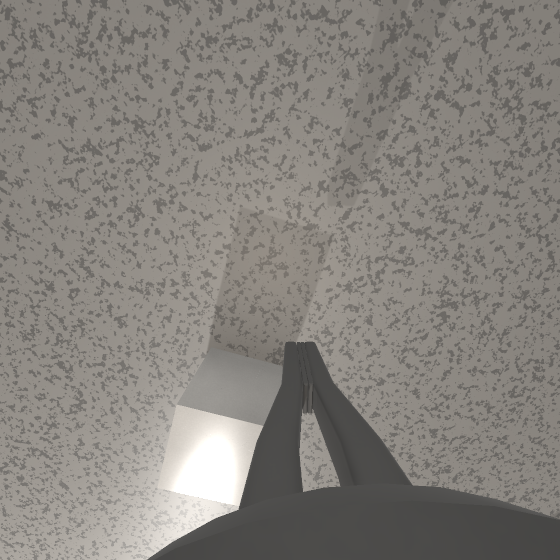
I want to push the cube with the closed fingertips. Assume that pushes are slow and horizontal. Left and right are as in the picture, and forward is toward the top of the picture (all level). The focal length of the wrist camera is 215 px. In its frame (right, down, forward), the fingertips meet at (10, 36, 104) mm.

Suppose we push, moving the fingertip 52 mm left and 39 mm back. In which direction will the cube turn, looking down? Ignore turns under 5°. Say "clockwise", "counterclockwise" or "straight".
counterclockwise
